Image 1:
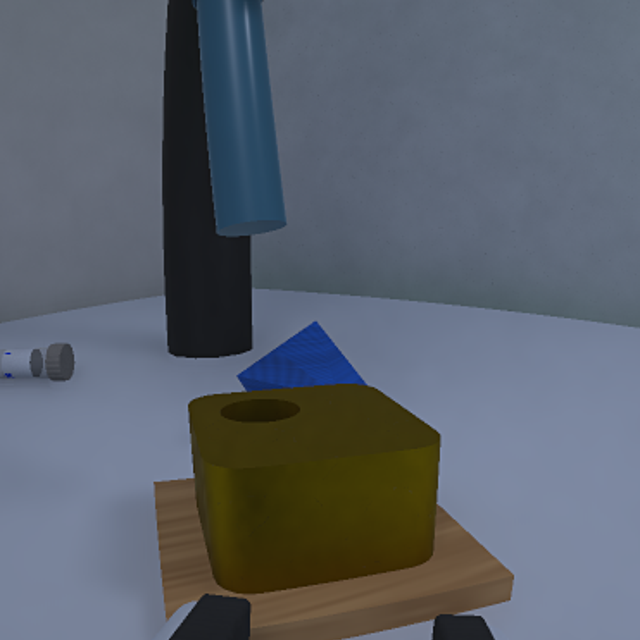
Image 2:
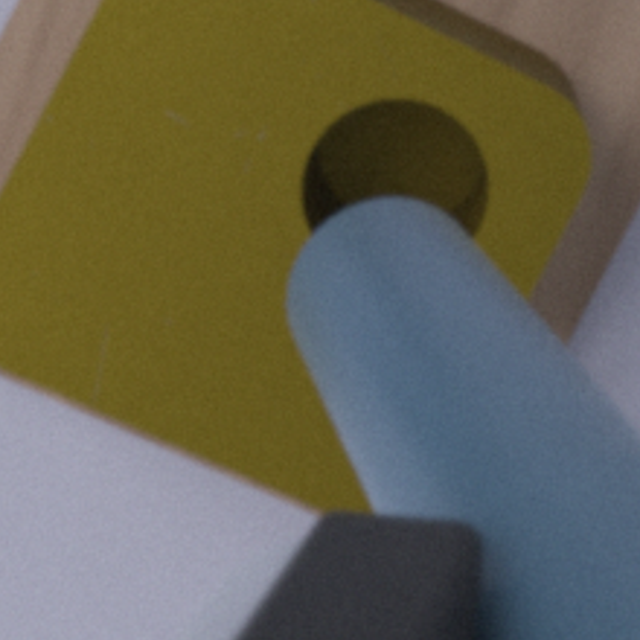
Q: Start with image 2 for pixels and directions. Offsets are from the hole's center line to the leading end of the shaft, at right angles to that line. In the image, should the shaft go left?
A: Yes

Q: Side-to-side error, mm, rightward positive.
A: 0.7 mm

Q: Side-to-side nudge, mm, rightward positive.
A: -0.7 mm

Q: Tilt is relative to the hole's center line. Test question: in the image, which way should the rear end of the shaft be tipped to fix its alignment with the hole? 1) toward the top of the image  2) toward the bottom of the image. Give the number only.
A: 1

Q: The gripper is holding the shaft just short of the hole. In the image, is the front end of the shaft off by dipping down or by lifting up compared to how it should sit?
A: up

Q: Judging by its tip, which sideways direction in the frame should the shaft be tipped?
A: Right

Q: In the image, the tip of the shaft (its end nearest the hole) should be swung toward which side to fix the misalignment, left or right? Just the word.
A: right

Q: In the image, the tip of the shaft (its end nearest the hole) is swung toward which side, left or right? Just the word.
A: left
